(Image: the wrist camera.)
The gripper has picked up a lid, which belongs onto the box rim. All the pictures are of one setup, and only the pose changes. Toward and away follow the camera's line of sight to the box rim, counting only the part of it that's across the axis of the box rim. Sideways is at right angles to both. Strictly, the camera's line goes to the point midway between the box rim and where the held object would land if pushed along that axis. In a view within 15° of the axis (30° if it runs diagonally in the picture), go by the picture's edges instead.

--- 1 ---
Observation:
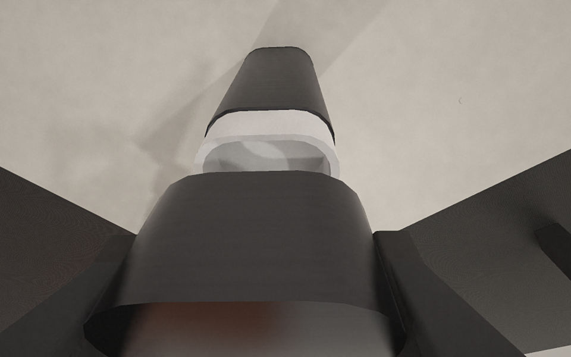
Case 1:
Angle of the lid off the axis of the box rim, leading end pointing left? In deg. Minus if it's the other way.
0

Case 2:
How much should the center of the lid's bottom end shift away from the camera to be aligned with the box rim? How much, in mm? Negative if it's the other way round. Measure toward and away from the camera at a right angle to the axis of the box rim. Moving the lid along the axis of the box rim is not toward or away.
0.0

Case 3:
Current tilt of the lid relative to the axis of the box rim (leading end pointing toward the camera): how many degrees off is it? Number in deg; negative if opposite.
0

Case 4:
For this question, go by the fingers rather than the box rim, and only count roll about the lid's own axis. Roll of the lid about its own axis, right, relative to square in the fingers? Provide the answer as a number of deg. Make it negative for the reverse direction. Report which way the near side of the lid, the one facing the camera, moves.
0
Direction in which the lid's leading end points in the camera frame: [0.01, -0.64, 0.77]

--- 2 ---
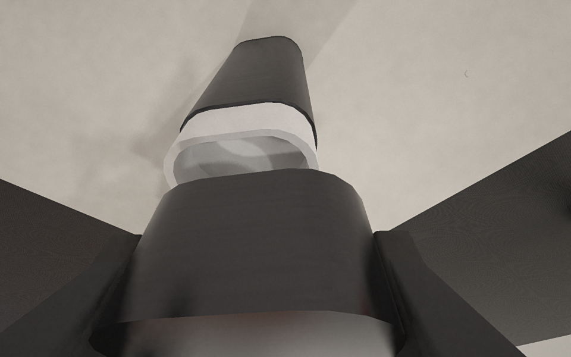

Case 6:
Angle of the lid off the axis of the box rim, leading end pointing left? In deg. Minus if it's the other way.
1

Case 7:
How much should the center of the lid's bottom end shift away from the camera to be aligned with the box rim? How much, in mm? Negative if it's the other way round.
-0.7

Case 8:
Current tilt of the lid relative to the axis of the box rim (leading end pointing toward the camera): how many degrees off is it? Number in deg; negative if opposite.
2

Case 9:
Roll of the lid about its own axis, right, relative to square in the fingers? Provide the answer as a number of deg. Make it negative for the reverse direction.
-7
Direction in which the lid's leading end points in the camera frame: [0.00, -0.68, 0.73]

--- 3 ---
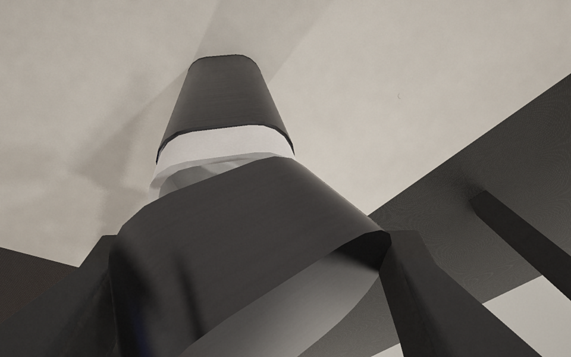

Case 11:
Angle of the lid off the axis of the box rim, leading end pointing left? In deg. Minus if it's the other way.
22

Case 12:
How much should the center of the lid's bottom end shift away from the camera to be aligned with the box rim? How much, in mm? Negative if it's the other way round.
3.1

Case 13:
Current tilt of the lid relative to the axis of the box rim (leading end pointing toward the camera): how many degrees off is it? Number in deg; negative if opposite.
-3

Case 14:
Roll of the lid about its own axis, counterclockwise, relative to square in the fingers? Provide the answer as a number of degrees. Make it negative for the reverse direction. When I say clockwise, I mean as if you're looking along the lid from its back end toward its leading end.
0
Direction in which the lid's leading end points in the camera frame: [-0.55, -0.53, 0.64]

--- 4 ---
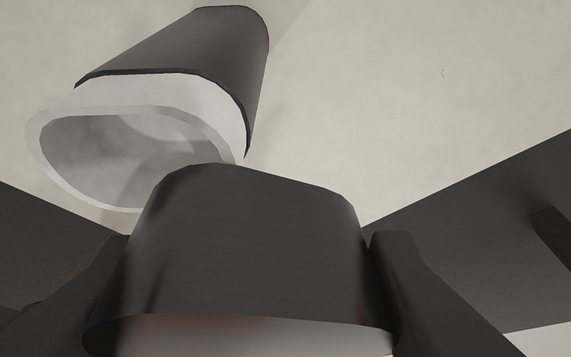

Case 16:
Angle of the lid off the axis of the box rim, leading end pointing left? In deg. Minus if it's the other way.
3

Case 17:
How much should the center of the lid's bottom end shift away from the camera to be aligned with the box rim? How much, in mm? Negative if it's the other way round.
-0.6

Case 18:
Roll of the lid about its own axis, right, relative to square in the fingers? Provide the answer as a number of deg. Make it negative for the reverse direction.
23
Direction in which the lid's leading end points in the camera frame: [-0.05, -0.69, 0.72]

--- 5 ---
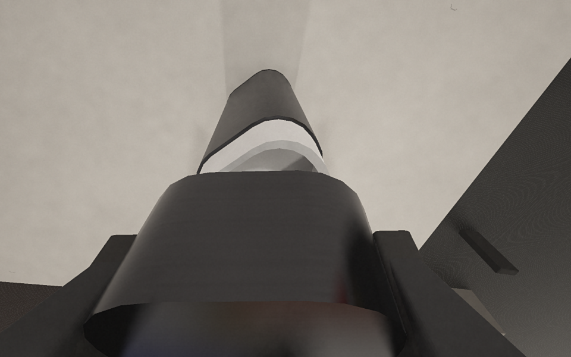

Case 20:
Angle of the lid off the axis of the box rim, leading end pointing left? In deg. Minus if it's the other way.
-5

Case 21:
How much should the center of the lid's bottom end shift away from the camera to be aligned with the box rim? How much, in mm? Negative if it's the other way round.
2.8

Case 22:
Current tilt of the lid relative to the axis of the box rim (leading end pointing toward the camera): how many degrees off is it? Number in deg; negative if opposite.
6

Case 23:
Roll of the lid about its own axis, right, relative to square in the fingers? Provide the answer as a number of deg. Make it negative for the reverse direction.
0
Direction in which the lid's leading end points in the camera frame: [0.01, -0.64, 0.77]

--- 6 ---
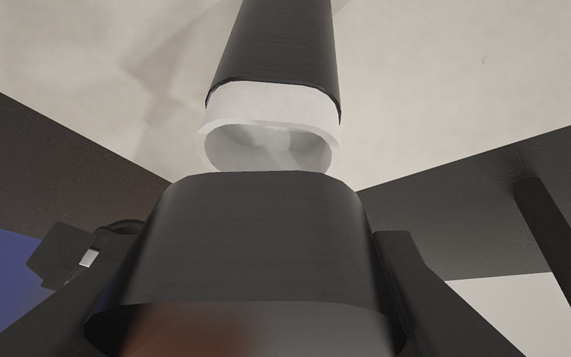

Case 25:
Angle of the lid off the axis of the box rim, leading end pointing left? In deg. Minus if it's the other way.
1

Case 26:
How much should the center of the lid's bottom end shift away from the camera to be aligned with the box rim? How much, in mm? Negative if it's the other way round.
3.3

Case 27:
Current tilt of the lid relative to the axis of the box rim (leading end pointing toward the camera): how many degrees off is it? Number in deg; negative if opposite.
-17

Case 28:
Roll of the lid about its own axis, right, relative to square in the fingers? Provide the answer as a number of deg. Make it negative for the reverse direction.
0
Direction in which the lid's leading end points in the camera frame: [0.01, -0.64, 0.77]

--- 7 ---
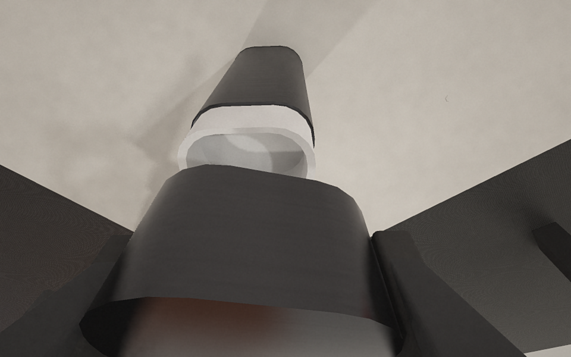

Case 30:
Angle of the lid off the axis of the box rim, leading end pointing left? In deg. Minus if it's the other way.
0

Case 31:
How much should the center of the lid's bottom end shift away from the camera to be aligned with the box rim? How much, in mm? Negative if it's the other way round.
2.1

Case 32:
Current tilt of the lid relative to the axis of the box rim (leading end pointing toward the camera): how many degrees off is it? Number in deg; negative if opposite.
1

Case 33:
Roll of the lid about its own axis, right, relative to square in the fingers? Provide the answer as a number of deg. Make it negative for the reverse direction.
14
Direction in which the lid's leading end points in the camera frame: [0.00, -0.64, 0.76]

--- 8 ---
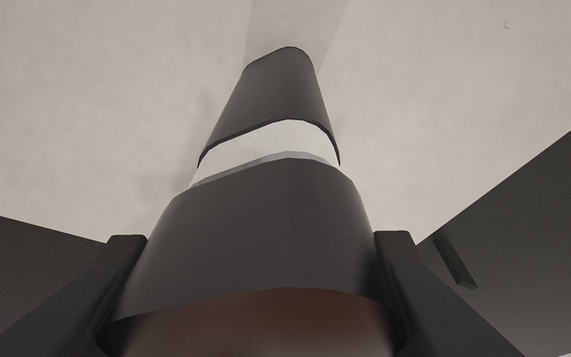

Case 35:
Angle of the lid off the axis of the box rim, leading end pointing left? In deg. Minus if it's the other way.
0

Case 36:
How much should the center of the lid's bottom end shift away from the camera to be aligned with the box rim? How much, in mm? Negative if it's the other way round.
0.7

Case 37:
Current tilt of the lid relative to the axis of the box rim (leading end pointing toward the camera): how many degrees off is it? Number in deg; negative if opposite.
0

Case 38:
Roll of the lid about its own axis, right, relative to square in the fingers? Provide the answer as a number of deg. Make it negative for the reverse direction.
-21
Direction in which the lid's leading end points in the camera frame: [0.01, -0.63, 0.77]
